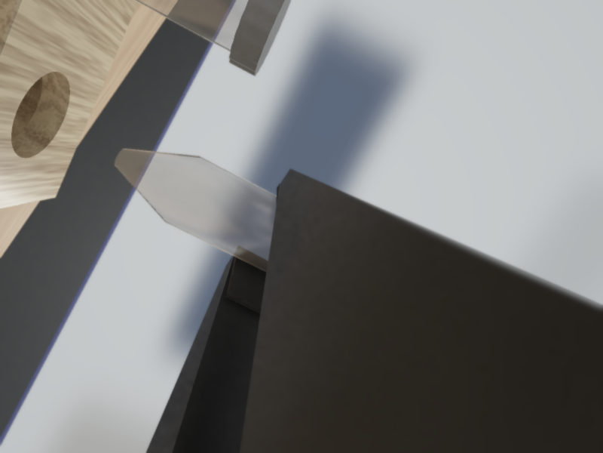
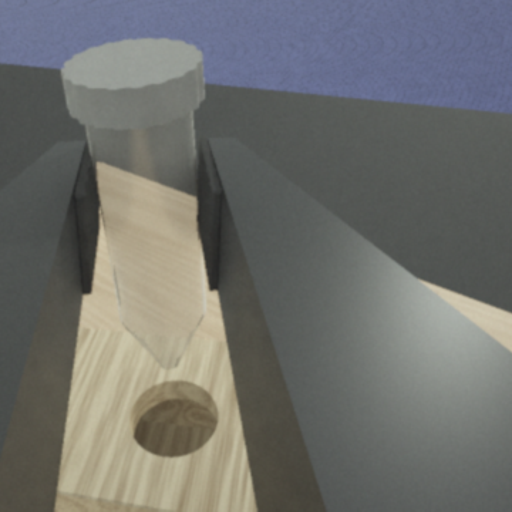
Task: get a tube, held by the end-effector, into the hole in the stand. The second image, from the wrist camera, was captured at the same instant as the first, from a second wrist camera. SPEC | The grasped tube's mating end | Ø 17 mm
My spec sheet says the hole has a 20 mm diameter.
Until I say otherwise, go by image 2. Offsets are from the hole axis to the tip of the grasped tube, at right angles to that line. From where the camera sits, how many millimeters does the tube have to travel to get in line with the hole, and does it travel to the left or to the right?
1 mm, to the left

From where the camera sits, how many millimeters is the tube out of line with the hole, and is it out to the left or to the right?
1 mm, to the right

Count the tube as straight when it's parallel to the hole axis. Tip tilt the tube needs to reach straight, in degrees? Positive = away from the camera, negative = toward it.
-2°

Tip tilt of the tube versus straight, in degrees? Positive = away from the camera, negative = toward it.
+2°
